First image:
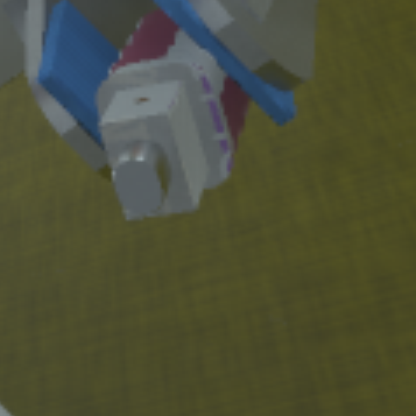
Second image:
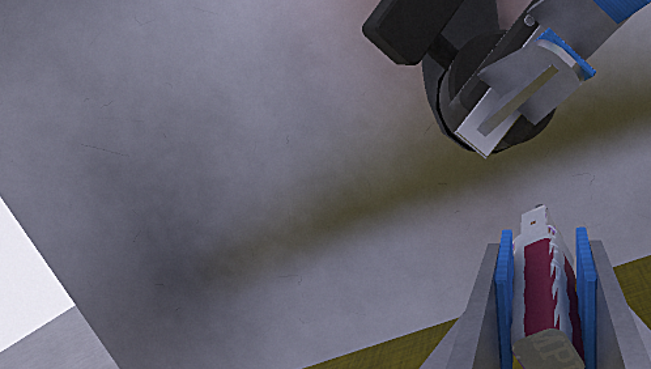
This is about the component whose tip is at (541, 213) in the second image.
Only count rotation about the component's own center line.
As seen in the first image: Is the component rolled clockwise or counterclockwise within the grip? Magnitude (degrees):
Clockwise, 25 degrees
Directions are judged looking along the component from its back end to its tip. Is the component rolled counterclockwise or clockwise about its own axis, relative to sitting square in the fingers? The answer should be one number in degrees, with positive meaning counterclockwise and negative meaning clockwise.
25
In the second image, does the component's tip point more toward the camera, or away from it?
Away
